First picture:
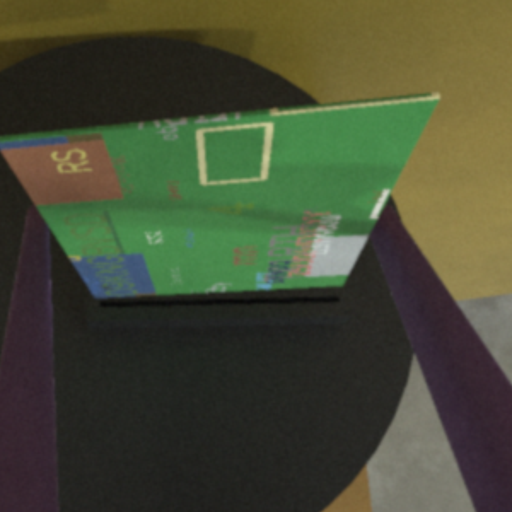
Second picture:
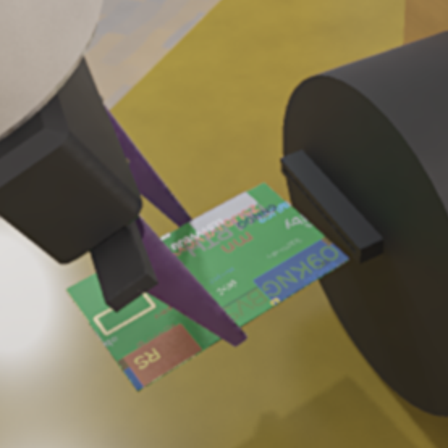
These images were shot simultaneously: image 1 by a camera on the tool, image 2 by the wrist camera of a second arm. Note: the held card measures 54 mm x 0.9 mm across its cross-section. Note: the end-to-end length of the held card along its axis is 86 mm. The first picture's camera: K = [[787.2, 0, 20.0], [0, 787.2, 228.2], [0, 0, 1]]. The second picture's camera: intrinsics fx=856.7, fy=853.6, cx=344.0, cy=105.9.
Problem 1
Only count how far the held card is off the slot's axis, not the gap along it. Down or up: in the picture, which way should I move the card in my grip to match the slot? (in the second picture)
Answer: up
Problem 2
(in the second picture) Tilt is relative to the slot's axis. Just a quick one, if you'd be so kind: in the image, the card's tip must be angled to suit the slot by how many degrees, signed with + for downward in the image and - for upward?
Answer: +7°
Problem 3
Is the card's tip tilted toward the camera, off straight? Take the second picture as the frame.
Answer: No.
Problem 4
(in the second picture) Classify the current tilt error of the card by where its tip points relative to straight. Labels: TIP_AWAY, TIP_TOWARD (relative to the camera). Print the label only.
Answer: TIP_AWAY
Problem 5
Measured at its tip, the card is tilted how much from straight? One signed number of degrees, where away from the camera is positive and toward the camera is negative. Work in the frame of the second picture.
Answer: +3°
